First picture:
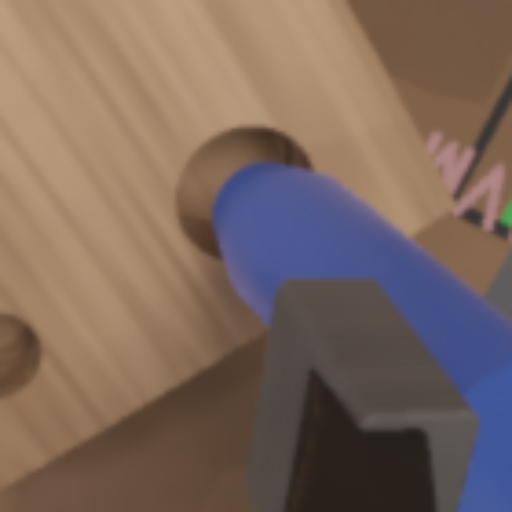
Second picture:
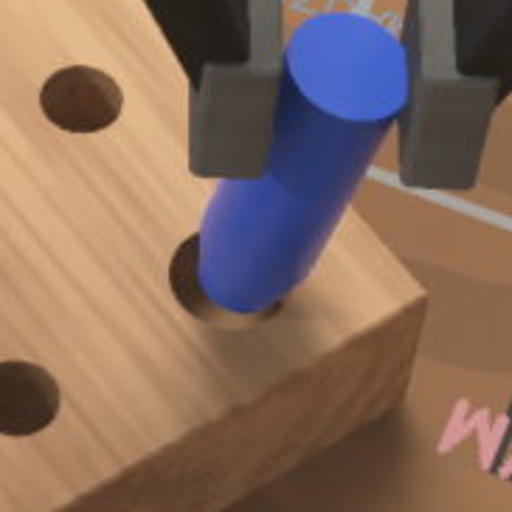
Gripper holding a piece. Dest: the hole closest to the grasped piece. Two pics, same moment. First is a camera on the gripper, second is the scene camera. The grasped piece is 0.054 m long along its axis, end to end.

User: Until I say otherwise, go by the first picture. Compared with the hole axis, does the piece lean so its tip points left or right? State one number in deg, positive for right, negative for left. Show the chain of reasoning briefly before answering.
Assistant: Tip at (256, 207)
50 mm back along its center line: (482, 422)
If it were straight, that would be at (396, 420)
The difference has a component of 91.8 px right
At about 9.94 px/mm, that's 91.8 / 9.94 = 9.2 mm
Its rear end leans asin(9.2 / 50) = 11° that way, so its tip points left
Final answer: -11
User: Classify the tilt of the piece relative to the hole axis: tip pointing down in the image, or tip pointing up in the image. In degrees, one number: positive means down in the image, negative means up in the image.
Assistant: -1
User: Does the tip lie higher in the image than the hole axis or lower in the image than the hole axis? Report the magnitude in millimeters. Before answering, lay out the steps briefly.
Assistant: Tip at (256, 207), hole at (246, 195)
Gap along the axis ≈ 1.3 mm
Pushed straight in, it lands at (253, 203)
Its miss has a component of 8.2 px down in the image
Scale that way ≈ 7.66 px/mm
Offset = 8.2 / 7.66 = 1.1 mm
Final answer: Lower, 1.1 mm
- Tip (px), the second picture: (238, 278)
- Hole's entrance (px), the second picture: (230, 276)
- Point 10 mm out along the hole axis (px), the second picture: (236, 237)
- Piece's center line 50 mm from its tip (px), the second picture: (341, 83)
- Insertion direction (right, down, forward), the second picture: [-0.09, 0.58, 0.81]
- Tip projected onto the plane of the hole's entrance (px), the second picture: (237, 283)
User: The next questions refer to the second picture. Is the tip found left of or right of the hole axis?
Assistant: Right
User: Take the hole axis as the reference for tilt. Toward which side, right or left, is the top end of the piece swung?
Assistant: right
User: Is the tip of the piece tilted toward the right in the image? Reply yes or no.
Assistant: no
